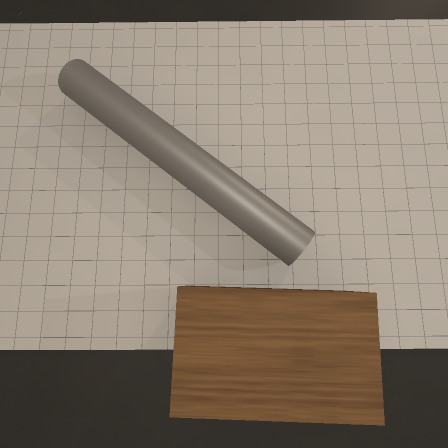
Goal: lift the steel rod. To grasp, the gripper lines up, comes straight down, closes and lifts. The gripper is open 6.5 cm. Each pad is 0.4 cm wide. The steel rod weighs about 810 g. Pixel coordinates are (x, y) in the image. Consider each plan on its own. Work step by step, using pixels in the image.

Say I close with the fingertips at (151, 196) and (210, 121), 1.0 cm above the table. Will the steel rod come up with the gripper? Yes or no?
Way in: clear.
The fingers overlap it by 1.6 cm from their tips.
Width at the pads: 2.5 cm
Once gripped, the pads press on it head-on.
Weight: about 810 g
Center of mass: (181, 158), 0.2 cm horizontally from the middle of where it's gripped
The pads can hold that.
Answer: Yes

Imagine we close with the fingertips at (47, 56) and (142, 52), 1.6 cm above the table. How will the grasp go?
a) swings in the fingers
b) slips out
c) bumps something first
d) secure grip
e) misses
Way in: clear.
Between the pads: nothing. They close 0.4 cm to the side of it.
Answer: e
